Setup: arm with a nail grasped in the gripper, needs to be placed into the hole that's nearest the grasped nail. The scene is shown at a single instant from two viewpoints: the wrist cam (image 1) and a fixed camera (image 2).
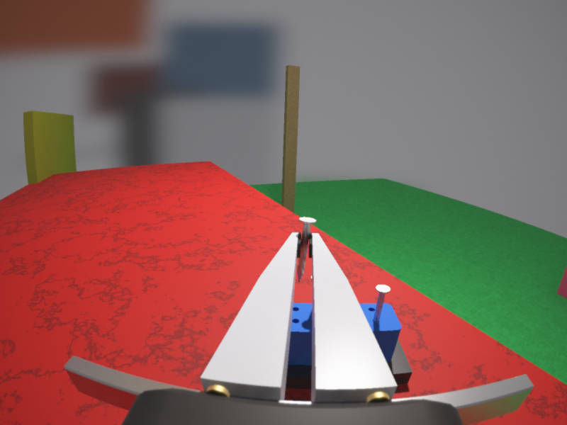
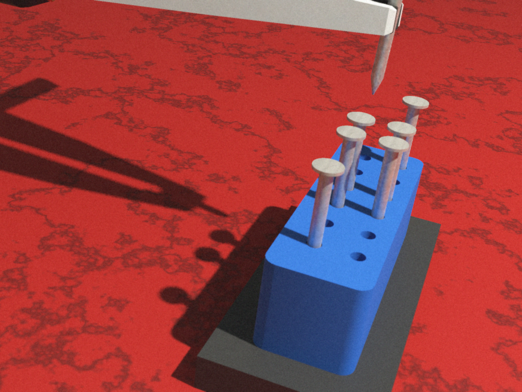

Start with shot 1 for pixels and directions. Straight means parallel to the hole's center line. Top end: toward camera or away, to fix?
toward
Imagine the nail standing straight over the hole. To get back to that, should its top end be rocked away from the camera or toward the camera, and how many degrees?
Toward the camera, 3 degrees.
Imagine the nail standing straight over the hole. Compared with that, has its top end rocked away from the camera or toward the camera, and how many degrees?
Away from the camera, 3 degrees.
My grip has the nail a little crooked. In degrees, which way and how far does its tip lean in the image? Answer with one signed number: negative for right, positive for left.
4°
